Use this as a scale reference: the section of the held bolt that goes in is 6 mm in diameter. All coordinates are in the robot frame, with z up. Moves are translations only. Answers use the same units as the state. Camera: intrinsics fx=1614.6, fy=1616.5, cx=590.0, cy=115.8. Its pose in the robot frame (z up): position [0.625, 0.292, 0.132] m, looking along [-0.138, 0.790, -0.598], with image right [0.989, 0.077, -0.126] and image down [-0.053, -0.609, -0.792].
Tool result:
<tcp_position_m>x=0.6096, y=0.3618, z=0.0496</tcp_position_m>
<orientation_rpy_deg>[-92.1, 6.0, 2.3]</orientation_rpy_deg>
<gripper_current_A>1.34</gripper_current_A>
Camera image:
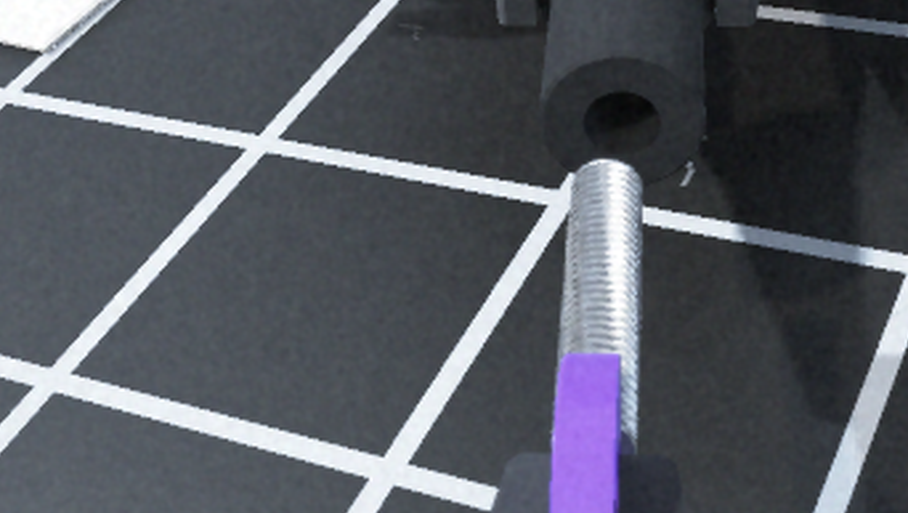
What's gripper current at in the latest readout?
1.34 A

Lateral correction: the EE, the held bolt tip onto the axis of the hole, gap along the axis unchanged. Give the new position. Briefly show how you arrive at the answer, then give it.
Now at x=0.6096, y=0.3618, z=0.0496
Move by x=0.0009, y=0.0000, z=-0.0009
x: 0.6096 + 0.0009 = 0.6105
y: 0.3618 + 0.0000 = 0.3618
z: 0.0496 - 0.0009 = 0.0487
Answer: x=0.6105, y=0.3618, z=0.0487

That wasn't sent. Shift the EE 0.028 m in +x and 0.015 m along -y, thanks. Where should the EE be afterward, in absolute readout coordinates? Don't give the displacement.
x=0.6376, y=0.3468, z=0.0496
